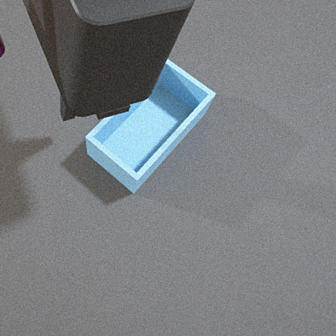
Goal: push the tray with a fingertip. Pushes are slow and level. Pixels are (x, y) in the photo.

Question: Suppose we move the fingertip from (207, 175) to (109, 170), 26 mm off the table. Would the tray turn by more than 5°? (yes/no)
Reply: yes
